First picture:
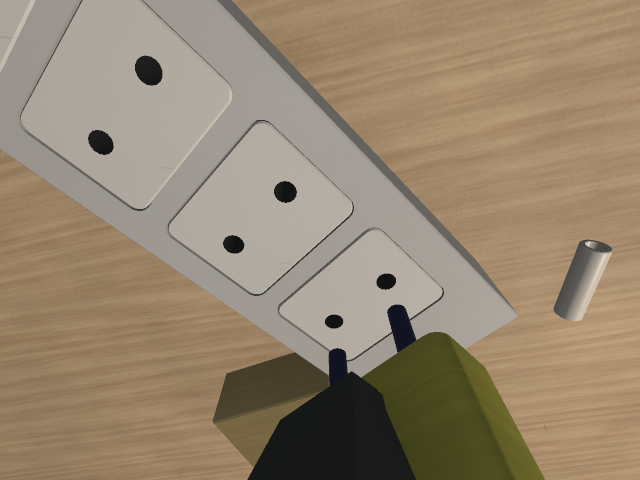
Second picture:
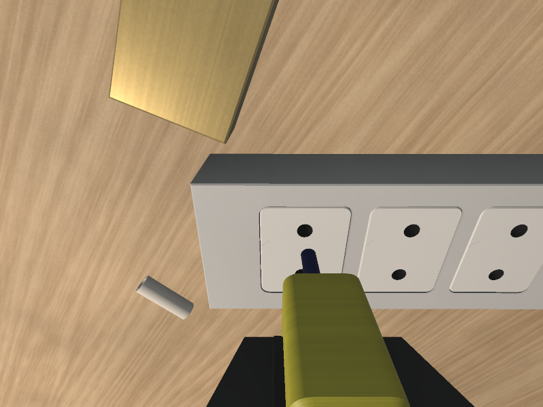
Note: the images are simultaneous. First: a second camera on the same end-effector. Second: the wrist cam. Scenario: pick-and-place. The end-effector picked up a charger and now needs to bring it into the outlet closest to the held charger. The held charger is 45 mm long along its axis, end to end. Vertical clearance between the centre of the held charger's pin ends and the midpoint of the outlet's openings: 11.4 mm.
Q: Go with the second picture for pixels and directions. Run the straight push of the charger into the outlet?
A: Yes. It's lined up and straight, so slide it straight in.

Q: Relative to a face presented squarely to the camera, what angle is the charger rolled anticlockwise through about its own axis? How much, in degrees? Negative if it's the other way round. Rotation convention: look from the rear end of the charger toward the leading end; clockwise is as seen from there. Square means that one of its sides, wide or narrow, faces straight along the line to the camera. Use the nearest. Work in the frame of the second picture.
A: -10
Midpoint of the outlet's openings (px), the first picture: (359, 302)
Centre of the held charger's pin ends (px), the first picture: (365, 332)
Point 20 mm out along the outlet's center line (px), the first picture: (368, 360)
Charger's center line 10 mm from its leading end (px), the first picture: (371, 365)
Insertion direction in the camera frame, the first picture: [0.00, -0.47, 0.88]
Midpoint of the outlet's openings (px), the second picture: (303, 253)
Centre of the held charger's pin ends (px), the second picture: (306, 277)
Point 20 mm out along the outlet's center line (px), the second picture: (310, 299)
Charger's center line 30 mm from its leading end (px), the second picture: (322, 380)
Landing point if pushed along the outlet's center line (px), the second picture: (302, 254)
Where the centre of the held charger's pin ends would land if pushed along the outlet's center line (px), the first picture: (360, 302)
